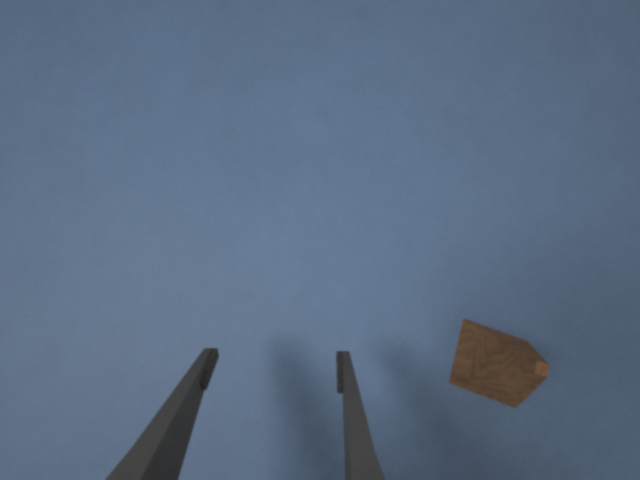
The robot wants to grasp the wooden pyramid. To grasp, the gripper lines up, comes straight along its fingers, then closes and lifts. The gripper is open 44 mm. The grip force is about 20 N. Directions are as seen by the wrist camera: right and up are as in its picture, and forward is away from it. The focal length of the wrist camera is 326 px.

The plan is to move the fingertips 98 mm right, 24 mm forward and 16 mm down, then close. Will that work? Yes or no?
Yes
